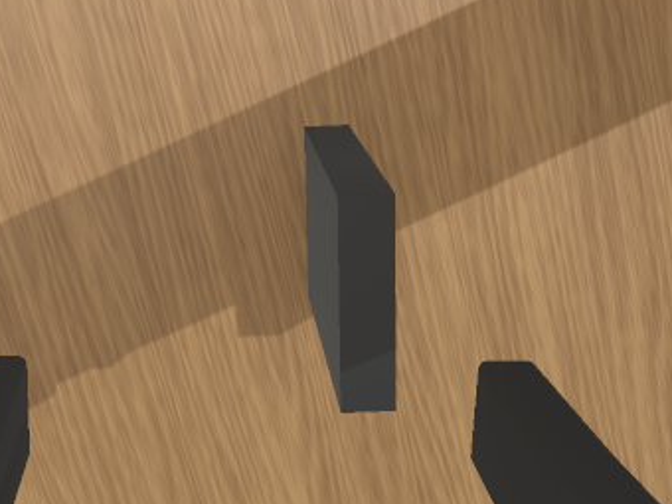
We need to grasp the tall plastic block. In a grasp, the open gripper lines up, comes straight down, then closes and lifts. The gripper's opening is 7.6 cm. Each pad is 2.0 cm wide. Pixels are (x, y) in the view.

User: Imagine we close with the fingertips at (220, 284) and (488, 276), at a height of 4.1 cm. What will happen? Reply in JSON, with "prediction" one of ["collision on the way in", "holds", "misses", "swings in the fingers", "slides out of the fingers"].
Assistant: {"prediction": "holds"}
